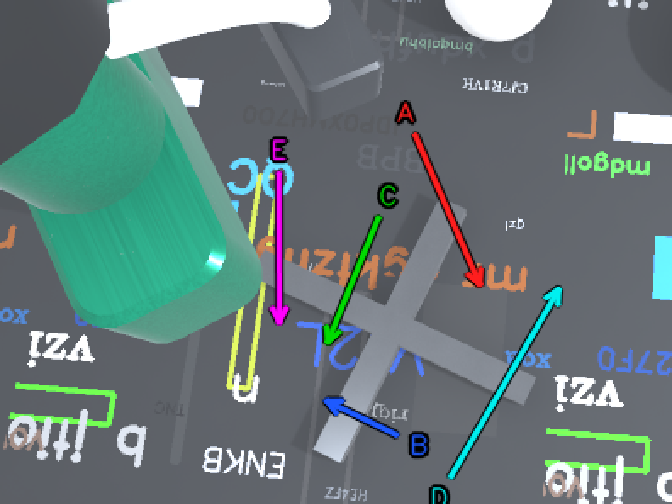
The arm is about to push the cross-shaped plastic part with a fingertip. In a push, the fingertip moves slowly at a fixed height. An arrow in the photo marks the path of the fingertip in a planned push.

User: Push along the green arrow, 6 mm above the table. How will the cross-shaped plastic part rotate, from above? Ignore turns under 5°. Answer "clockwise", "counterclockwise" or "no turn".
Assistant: counterclockwise
